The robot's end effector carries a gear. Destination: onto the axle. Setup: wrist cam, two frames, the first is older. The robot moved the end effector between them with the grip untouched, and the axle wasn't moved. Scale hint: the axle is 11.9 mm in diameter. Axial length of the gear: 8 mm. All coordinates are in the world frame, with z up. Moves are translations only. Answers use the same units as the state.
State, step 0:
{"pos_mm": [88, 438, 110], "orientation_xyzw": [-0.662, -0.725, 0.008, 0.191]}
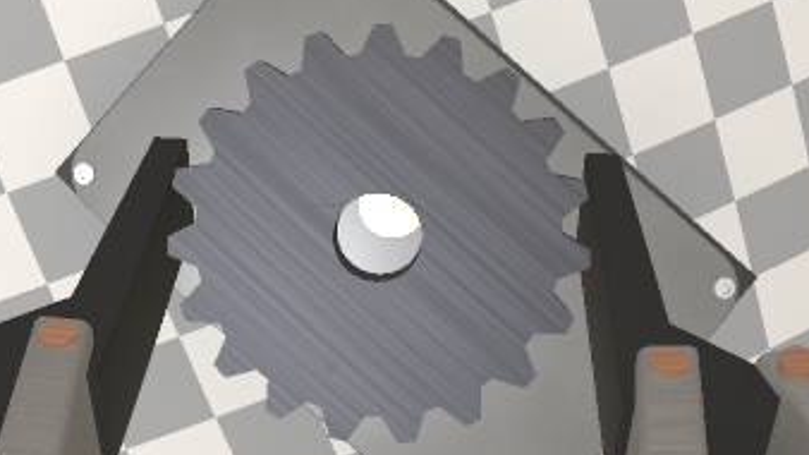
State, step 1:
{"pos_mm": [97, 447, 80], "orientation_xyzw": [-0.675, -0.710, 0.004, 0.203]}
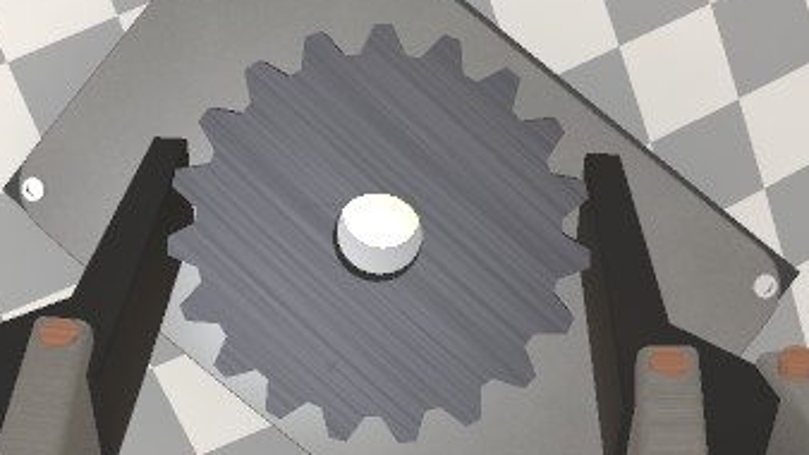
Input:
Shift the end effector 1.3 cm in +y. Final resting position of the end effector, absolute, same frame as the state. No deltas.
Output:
[97, 460, 80]
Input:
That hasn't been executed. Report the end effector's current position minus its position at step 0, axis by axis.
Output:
[9, 9, -30]
